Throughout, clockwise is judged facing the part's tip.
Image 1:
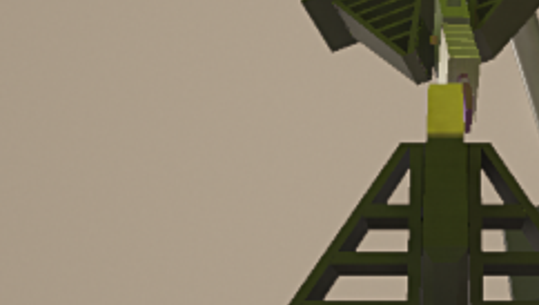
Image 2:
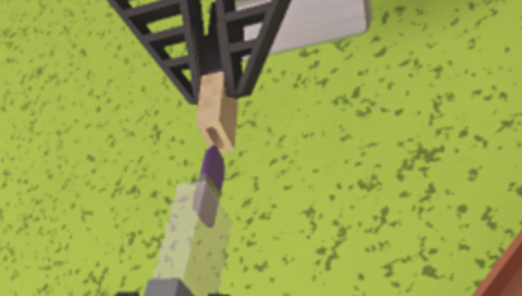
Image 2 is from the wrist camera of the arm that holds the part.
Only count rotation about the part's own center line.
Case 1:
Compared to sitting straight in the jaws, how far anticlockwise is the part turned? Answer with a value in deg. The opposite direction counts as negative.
-27
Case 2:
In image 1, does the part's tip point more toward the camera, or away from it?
toward
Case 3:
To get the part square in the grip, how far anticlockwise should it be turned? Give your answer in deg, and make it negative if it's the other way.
27
